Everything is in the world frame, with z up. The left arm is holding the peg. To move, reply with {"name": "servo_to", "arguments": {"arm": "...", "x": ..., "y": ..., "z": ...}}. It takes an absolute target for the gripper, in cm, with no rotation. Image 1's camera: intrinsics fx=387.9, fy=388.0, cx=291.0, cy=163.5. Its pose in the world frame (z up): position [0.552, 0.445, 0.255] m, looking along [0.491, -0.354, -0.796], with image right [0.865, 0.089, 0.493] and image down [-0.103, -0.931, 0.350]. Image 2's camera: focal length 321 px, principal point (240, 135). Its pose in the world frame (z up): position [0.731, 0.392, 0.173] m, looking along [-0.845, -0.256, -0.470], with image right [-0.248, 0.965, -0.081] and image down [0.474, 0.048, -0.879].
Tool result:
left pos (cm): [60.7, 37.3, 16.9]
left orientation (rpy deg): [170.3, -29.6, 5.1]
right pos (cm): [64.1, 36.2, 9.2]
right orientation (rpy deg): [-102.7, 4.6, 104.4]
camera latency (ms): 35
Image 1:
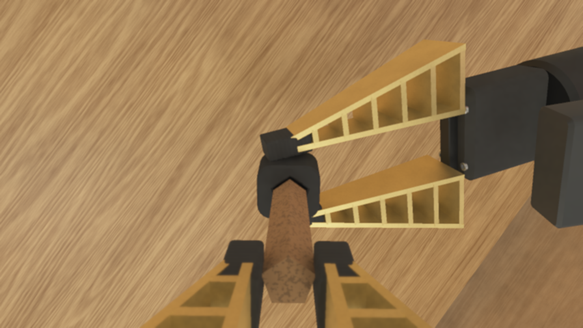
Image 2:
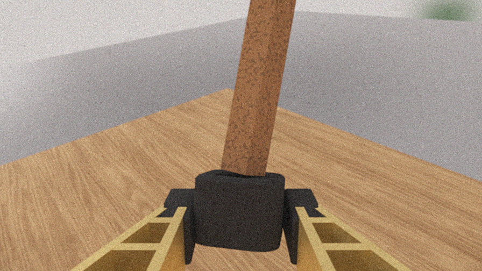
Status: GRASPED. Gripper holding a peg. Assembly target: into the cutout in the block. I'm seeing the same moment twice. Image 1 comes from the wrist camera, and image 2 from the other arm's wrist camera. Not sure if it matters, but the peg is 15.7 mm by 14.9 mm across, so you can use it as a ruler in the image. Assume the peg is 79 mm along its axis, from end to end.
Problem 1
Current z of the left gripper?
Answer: 16.9 cm
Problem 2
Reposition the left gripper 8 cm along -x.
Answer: {"name": "servo_to", "arguments": {"arm": "left", "x": 52.7, "y": 37.3, "z": 16.9}}
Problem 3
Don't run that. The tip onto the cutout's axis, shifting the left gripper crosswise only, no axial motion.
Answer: {"name": "servo_to", "arguments": {"arm": "left", "x": 60.7, "y": 37.3, "z": 16.9}}
